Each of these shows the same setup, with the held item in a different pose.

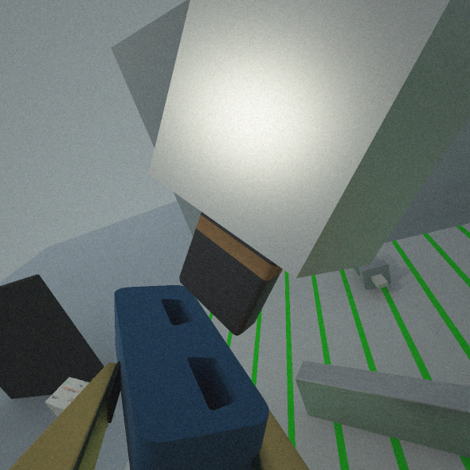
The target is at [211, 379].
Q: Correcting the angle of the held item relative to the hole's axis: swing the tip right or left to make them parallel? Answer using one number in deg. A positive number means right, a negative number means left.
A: 14.3

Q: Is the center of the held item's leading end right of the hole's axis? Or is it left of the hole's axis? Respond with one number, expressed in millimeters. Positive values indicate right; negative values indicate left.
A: -1.0

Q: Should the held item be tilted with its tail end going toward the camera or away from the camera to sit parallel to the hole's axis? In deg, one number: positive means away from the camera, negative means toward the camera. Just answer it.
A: 5.8

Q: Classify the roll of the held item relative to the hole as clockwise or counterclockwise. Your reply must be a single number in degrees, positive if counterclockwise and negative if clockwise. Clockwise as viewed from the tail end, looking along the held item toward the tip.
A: 23.6

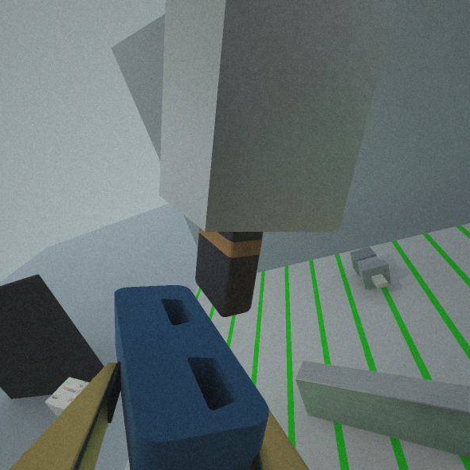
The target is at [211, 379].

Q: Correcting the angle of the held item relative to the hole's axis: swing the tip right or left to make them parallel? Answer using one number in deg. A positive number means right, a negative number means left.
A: 0.0

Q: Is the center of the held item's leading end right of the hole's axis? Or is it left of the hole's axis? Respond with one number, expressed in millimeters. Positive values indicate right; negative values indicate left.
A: 0.0

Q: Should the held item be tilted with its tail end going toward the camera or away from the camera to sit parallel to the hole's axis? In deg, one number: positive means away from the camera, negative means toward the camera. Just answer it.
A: 0.0

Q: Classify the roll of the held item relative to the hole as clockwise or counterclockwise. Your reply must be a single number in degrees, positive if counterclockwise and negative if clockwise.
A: 0.0

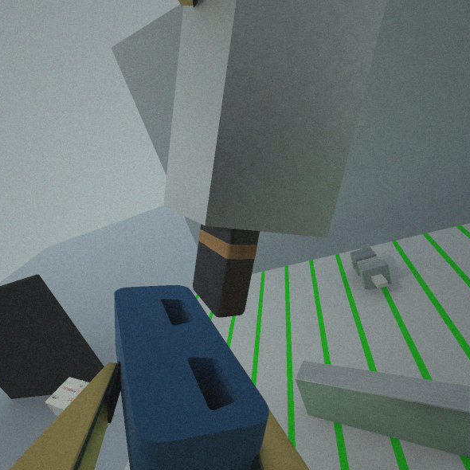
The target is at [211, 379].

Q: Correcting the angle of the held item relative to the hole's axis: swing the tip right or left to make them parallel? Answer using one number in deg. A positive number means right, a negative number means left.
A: 2.4

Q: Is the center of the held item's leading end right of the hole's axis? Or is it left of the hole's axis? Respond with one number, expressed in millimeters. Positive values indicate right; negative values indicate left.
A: -1.0

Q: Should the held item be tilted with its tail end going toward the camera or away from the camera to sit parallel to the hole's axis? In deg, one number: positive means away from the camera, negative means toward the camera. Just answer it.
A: -6.4

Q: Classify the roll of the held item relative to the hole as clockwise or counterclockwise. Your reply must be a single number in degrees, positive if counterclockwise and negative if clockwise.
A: -1.1

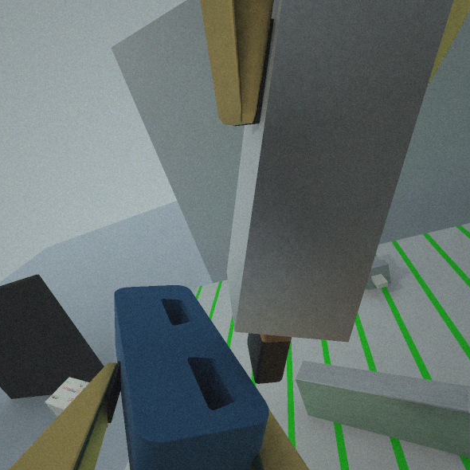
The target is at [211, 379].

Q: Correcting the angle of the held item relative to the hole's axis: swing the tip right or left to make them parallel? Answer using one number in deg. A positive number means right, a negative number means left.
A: 0.0

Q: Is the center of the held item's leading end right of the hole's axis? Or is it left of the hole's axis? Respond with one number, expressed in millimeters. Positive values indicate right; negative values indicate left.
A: 13.7

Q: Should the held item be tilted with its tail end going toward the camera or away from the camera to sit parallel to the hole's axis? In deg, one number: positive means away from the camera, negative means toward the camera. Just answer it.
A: 0.0

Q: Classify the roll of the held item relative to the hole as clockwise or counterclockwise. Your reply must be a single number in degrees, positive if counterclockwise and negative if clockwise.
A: -19.2

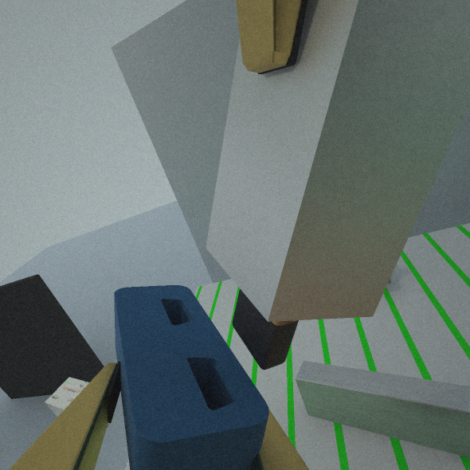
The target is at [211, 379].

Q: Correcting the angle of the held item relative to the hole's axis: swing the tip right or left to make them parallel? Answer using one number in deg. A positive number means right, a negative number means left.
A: 4.1

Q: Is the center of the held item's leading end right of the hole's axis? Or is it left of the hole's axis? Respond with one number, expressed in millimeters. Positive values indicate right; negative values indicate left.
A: 11.1

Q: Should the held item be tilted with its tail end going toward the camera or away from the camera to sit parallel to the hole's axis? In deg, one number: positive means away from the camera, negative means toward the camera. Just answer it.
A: 2.7

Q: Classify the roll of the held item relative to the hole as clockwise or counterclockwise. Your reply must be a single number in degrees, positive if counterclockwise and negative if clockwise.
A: 0.0

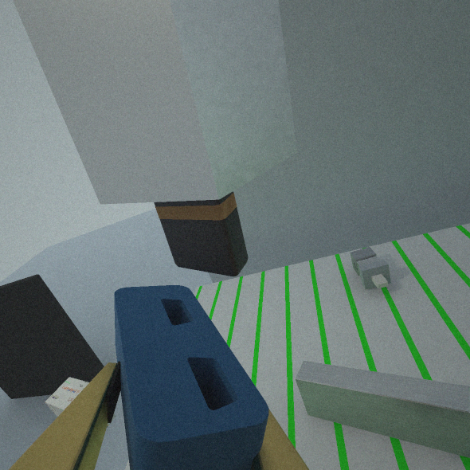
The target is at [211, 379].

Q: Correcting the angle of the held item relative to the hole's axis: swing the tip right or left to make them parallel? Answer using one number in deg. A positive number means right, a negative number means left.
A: -19.5

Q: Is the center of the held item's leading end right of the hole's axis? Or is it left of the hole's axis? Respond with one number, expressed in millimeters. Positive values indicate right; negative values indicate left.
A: -3.0

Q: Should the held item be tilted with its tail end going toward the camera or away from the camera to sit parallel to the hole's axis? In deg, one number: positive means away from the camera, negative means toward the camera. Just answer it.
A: 8.3

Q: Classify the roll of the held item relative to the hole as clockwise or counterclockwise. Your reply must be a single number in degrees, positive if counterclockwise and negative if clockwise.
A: 29.3
